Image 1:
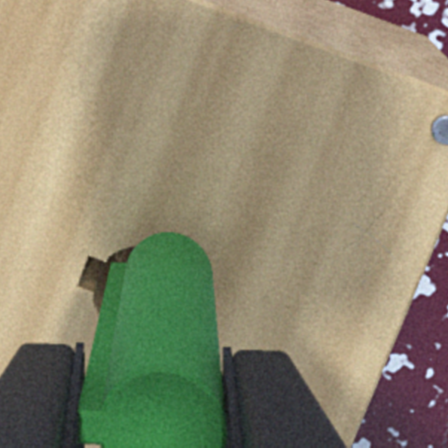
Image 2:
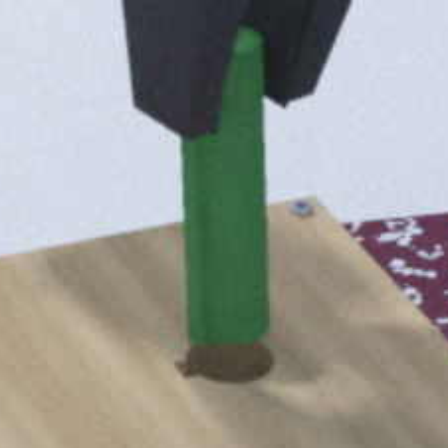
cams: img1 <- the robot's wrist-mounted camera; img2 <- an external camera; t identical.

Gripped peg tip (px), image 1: [168, 275]
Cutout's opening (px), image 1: [141, 294]
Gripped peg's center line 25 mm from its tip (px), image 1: [166, 331]
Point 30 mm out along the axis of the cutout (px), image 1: [127, 396]
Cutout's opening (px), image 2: [230, 359]
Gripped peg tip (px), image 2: [231, 329]
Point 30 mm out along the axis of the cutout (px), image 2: [238, 212]
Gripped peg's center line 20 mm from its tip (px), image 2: [228, 227]
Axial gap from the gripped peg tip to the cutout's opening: 2.3 mm
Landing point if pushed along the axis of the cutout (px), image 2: [231, 340]
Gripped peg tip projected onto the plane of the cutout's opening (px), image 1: [169, 269]

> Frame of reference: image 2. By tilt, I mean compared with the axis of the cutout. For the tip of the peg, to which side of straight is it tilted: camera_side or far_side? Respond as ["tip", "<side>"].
["tip", "camera_side"]

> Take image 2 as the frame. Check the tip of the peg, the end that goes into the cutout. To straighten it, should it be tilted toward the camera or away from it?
Away from it

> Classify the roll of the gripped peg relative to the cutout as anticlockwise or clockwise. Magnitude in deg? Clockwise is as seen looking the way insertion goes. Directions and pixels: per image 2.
19.5° anticlockwise

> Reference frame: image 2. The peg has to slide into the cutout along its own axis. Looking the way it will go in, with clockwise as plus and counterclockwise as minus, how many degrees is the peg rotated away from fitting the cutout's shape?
-19.5°

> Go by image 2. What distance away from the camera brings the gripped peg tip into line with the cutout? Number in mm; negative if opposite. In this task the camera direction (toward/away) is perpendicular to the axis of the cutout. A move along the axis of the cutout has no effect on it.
-6.2

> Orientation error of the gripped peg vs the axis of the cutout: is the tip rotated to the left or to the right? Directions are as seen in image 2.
Right

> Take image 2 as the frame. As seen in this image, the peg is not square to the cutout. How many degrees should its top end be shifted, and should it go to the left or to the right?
4.4 degrees, to the right

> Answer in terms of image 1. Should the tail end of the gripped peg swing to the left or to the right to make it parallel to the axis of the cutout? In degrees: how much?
0.6° left
